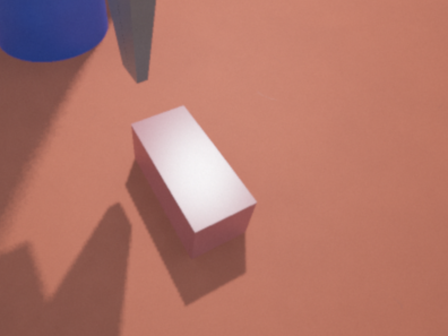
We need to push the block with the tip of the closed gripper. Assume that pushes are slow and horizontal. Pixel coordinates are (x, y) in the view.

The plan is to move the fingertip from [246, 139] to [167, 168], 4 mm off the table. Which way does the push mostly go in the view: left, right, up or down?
left

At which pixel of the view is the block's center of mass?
[187, 176]

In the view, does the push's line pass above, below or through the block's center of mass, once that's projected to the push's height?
Above it

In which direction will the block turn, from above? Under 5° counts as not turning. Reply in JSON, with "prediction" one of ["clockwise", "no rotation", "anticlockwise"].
{"prediction": "anticlockwise"}
